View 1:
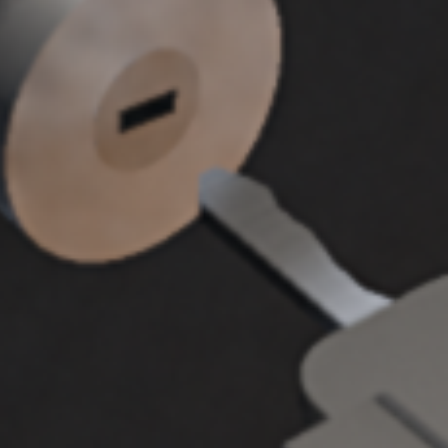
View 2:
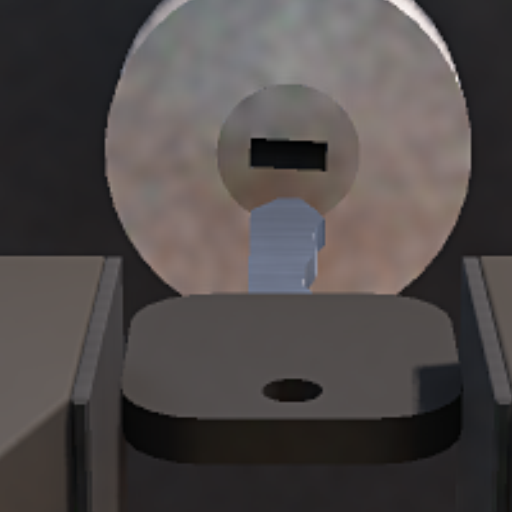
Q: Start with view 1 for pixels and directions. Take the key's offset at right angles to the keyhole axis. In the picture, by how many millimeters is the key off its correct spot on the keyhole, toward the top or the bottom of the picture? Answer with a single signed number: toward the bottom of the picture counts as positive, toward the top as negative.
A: +1.6 mm

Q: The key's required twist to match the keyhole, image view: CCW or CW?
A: CW

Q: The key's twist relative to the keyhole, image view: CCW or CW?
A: CCW

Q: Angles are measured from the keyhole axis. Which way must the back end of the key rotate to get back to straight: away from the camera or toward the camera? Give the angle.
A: Toward the camera, 2°

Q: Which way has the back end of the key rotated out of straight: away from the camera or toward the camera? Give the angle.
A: Away from the camera, 2°

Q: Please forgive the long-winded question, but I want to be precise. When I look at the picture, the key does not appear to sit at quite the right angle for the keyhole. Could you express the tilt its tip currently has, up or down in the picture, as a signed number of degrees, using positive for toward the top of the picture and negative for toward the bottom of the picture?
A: +2°

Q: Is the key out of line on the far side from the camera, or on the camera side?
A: On the far side from the camera, 2.0 mm.

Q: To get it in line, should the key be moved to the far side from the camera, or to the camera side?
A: To the camera side, 2.0 mm.

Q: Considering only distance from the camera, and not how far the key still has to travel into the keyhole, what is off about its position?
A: It is too far from the camera
